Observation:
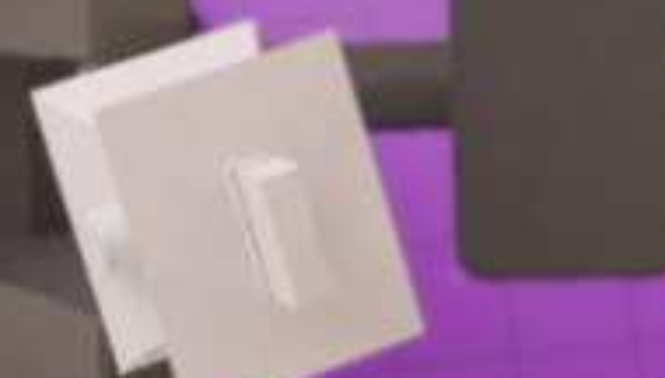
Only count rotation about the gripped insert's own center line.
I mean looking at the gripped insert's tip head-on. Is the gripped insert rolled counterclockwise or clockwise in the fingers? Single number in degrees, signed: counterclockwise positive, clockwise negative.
16
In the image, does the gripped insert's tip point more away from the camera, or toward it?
Toward
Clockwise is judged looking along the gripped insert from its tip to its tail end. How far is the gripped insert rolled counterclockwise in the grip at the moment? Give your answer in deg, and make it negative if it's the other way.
16
